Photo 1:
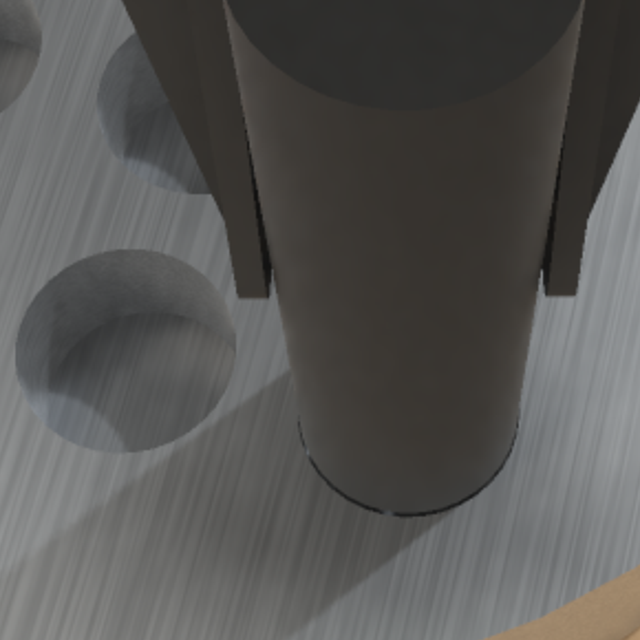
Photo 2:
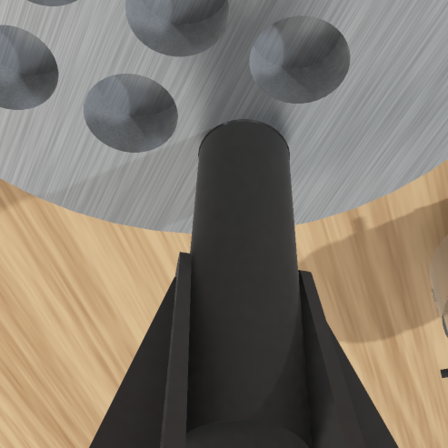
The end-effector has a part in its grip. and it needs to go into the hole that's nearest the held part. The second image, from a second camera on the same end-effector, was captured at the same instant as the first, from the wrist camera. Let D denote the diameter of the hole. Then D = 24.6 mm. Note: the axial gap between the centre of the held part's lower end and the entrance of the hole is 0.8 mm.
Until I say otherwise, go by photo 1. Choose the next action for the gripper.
It's lined up and straight, so guide it straight in.
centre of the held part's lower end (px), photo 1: (408, 408)
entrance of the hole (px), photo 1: (408, 411)
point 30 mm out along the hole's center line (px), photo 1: (407, 300)
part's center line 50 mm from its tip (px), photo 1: (406, 198)
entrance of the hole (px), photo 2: (243, 157)
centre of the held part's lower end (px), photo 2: (243, 158)
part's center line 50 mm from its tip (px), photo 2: (242, 302)
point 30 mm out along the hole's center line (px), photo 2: (243, 234)
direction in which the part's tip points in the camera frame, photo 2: [0.03, -0.56, 0.83]
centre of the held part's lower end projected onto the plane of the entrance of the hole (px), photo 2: (243, 157)
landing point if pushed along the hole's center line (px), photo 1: (408, 411)
